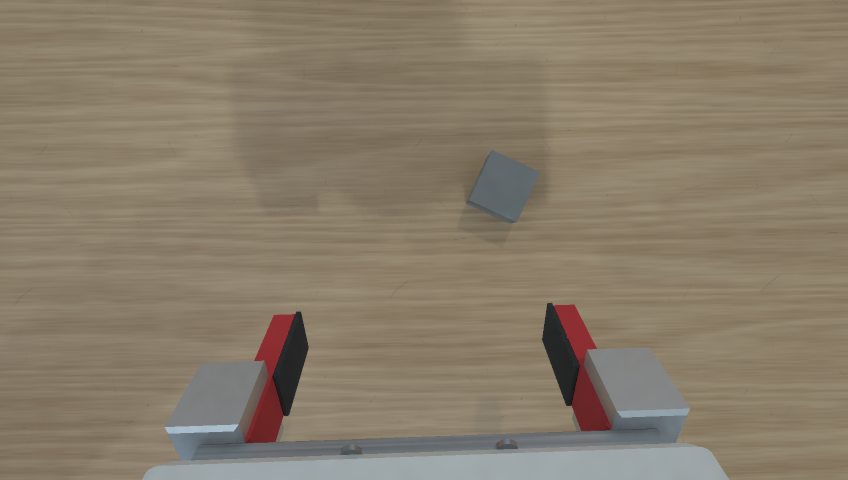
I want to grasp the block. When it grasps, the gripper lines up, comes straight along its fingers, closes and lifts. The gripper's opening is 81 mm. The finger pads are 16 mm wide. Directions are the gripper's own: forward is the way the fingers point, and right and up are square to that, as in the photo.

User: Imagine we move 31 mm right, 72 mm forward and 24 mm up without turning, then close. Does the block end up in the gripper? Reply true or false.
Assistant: true

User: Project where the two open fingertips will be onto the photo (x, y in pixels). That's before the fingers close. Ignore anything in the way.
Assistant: [399, 180] and [577, 174]

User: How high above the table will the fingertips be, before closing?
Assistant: 8 mm

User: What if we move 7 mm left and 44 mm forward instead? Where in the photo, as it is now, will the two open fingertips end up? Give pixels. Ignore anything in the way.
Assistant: [311, 260] and [501, 254]

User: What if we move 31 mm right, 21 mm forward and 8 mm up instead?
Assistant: [396, 272] and [613, 264]

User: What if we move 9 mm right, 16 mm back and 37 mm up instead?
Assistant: [303, 263] and [610, 253]
